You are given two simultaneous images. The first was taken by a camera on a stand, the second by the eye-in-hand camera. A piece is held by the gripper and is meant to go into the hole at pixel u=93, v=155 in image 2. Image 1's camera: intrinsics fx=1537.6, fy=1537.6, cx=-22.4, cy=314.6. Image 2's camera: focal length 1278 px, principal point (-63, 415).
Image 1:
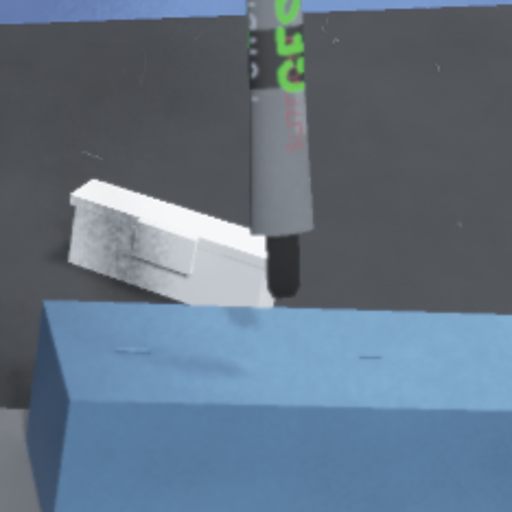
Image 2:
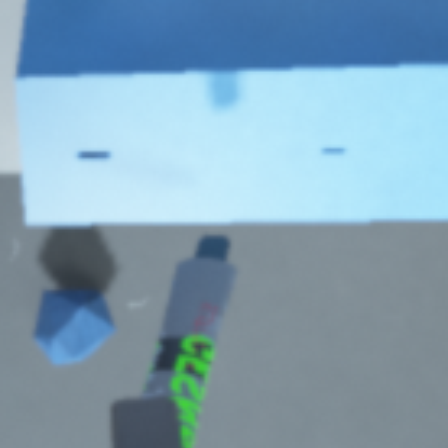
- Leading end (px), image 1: (283, 297)
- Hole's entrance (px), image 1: (132, 351)
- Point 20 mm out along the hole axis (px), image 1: (154, 214)
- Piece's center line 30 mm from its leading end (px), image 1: (276, 61)
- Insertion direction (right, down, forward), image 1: [-0.09, 0.87, 0.49]
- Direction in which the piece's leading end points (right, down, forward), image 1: [0.10, 0.94, 0.33]
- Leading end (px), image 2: (216, 236)
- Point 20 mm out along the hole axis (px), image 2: (87, 248)
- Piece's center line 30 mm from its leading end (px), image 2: (181, 360)
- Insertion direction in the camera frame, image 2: [0.12, -0.75, 0.65]
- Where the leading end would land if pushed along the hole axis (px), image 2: (214, 183)
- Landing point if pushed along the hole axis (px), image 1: (267, 375)

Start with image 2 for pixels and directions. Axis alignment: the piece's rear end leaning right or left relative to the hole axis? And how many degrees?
Left, 10 deg

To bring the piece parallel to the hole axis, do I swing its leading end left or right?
Left

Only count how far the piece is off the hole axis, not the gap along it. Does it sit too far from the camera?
Yes.

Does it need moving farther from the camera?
No.

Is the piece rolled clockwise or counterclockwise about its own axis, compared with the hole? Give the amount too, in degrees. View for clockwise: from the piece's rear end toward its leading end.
Unclear from this view: somewhere between 18 deg clockwise and 11 deg counterclockwise. A closer look or another angle would help.

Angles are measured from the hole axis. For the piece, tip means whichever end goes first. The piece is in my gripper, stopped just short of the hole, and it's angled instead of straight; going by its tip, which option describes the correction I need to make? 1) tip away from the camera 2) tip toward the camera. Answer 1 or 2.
2

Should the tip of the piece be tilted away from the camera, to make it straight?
No
